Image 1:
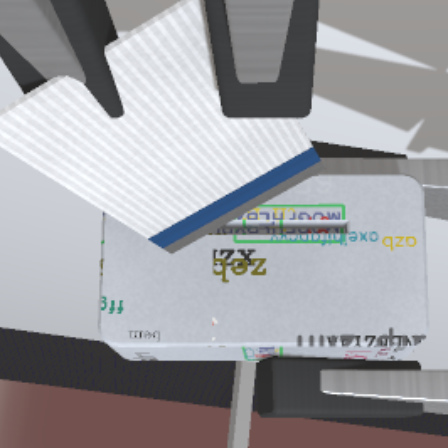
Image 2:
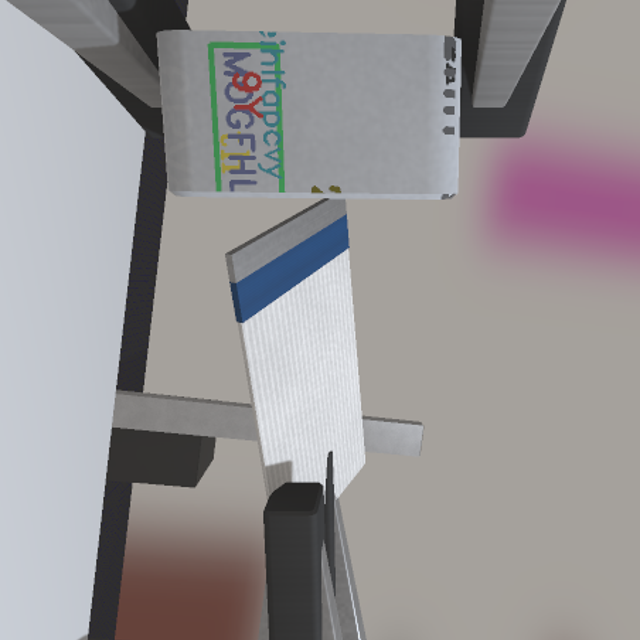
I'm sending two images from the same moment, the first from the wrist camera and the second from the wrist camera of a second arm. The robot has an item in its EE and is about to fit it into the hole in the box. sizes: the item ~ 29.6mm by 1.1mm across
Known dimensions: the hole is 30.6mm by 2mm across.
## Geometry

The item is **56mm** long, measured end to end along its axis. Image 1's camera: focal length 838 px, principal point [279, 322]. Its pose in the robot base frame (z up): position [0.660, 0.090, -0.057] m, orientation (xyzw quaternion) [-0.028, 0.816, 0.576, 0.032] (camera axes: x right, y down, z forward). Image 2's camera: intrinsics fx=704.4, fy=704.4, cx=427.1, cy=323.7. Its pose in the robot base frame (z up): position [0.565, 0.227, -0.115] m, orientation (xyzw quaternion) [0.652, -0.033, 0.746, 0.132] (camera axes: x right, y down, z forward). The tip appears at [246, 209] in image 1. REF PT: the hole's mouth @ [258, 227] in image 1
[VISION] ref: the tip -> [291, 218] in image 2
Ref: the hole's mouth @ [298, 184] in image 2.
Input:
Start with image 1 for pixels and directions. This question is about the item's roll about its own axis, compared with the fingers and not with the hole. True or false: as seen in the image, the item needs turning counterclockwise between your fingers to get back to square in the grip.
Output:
False

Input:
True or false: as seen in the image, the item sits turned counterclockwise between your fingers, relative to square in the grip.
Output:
True
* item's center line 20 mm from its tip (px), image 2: [305, 337]

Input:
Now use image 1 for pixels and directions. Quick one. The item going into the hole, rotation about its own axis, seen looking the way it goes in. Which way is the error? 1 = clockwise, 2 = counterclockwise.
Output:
2

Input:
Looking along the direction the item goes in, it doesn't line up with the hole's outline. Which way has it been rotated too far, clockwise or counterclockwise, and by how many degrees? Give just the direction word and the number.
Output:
counterclockwise 25
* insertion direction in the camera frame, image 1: [0.00, 0.20, 0.98]
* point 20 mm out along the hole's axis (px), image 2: [303, 321]
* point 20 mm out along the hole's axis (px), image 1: [255, 185]
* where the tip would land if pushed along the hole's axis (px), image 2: [290, 183]
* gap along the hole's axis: 5.0 mm
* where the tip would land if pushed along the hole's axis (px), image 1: [247, 219]
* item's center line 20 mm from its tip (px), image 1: [207, 170]
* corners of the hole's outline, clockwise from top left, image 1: [170, 221], [347, 221], [347, 232], [169, 233]

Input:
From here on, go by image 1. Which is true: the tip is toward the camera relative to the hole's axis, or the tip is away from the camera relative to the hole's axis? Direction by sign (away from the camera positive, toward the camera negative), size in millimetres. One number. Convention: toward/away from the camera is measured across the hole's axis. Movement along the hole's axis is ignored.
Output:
1.7

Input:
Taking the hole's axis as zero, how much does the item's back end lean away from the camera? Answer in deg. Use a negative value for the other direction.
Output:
-1
